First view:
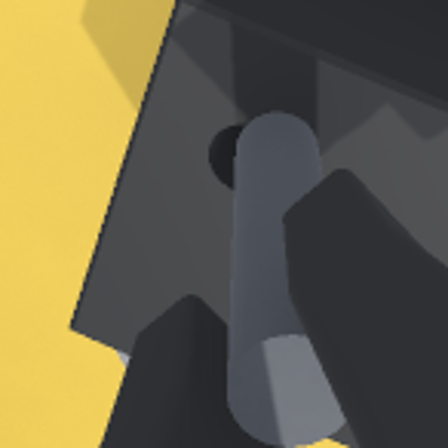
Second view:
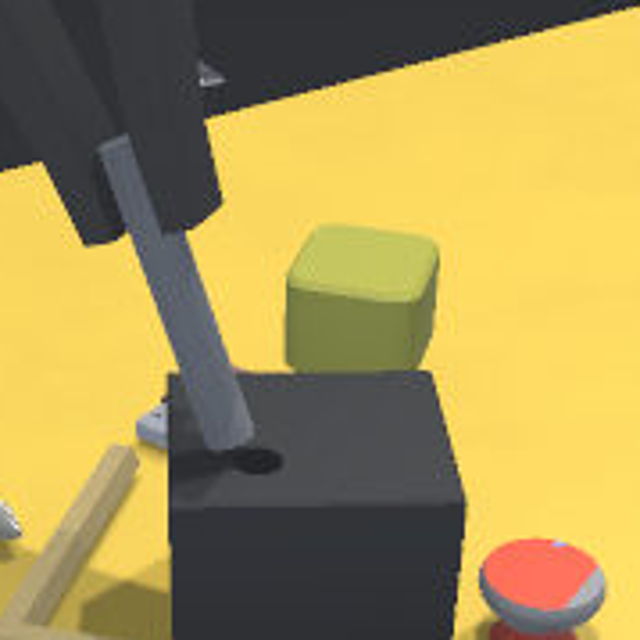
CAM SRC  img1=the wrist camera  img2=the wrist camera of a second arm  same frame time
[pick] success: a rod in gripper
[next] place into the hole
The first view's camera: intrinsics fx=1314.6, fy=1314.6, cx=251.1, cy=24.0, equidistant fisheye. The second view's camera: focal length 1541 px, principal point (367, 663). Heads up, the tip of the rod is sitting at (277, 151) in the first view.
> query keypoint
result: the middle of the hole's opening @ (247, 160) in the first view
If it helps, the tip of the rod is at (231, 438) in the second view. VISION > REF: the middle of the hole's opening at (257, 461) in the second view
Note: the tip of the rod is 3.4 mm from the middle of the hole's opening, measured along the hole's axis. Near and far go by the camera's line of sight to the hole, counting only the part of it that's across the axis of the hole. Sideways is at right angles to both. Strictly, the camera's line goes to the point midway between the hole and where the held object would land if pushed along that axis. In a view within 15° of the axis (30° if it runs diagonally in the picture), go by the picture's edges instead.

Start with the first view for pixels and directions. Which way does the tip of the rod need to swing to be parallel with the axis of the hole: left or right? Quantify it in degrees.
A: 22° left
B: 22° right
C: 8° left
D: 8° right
D
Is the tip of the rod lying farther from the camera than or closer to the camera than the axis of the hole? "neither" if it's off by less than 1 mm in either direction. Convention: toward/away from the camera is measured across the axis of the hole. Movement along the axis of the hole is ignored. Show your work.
The first view: tip at (277, 151), hole at (247, 160)
The second view: tip at (231, 438), hole at (257, 461)
Let g be the gap along the axis, d the offset away from the first view's camera, and s the offset to the right in the first view
s ≈ 2.7 mm
In the first view it looks -2.3 mm out along the axis: 0.58 g + 0.82 d - 0.01 s = -2.3
In the second view it looks 4.3 mm out along the axis: 0.85 g + 0.01 d + 0.53 s = 4.3
Solving: g = 3.4 mm, d = -5.2 mm
Answer: Closer
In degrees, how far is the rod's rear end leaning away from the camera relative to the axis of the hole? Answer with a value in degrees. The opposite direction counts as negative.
-18
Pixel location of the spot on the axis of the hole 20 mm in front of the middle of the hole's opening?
(202, 256)
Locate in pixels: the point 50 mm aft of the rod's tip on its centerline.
(288, 341)
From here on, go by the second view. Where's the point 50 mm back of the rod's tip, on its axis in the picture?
(141, 189)
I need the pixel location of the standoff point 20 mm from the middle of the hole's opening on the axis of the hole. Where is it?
(258, 369)
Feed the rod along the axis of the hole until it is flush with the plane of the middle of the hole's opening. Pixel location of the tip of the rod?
(231, 453)
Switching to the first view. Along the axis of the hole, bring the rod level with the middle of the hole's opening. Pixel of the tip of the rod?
(283, 137)
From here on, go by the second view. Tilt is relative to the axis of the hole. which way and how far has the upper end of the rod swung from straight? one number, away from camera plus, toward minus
+8°
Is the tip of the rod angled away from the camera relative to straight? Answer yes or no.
no
